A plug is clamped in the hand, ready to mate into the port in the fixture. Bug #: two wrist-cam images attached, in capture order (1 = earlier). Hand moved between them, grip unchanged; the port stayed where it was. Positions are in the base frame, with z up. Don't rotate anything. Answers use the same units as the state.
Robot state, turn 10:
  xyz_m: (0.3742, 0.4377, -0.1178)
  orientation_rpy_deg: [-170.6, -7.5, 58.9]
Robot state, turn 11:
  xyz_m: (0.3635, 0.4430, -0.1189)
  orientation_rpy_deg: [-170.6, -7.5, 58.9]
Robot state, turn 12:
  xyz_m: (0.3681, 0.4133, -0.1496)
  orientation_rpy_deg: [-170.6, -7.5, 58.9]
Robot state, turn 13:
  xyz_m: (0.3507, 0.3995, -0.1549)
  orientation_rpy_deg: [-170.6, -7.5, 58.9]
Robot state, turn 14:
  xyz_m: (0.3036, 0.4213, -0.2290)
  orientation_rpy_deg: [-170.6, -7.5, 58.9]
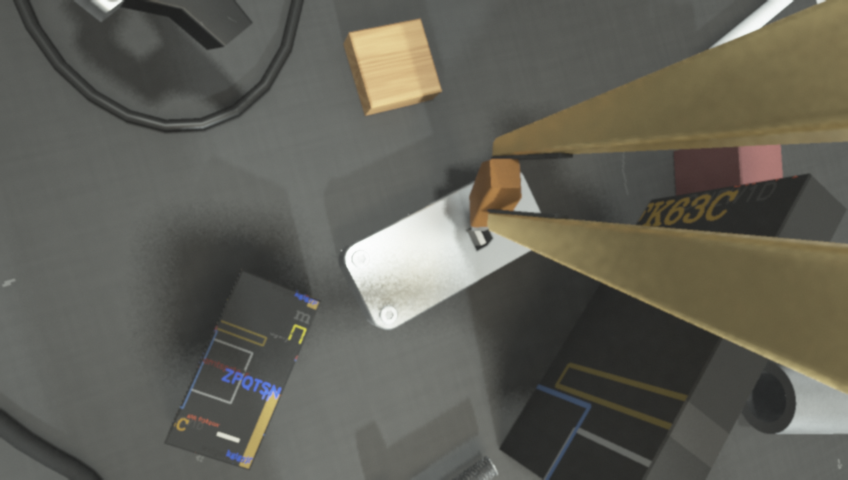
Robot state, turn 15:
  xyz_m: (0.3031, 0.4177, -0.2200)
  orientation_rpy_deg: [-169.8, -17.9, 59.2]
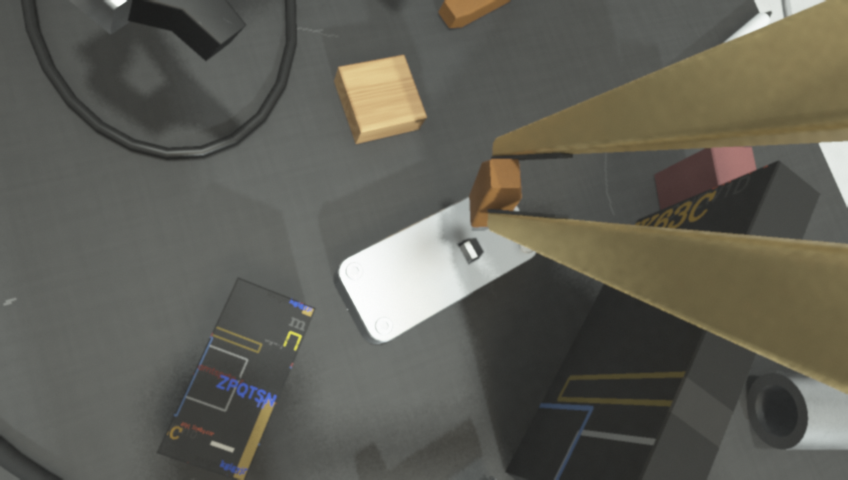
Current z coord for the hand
-0.2200 m
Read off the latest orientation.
[-169.8, -17.9, 59.2]
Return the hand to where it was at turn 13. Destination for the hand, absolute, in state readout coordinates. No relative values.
(0.3507, 0.3995, -0.1549)
